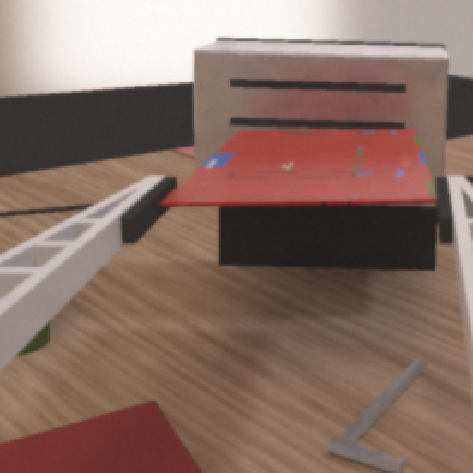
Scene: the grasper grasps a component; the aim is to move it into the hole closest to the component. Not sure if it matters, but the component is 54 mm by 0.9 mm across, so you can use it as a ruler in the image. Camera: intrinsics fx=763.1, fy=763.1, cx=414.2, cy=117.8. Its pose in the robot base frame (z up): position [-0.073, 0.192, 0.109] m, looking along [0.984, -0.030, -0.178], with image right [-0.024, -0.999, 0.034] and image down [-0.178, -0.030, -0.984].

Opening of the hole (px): (317,124)
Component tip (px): (328,131)
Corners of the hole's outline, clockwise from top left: (229,117), (405,122), (405,130), (230,125)
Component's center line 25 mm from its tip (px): (322,145)
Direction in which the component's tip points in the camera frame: [-0.05, -0.15, 0.99]
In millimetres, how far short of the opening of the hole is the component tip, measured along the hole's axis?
Unclear from nearly end-on: about 3 to 29 mm. A side view would settle it.
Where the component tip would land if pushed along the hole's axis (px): (330,124)
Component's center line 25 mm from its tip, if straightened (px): (320,148)
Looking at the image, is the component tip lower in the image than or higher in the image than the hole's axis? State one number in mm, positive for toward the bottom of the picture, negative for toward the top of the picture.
+0.2
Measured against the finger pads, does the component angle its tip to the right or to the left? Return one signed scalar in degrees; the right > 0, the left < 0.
-2.8
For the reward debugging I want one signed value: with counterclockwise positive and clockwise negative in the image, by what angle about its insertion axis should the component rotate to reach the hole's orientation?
-2.0°
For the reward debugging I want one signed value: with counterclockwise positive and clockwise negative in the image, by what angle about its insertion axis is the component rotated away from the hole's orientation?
2.0°
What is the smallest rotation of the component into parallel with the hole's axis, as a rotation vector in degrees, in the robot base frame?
[0, -2, -1]
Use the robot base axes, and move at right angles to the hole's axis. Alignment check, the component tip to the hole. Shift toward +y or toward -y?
+y
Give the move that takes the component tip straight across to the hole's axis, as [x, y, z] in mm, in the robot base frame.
[0.0, 4.2, 0.1]
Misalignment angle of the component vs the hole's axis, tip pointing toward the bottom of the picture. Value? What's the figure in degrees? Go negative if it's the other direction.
+1.8
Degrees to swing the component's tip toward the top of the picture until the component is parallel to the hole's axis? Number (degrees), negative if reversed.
+1.8
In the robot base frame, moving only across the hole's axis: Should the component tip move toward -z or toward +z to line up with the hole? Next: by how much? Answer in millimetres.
0.1 mm +z
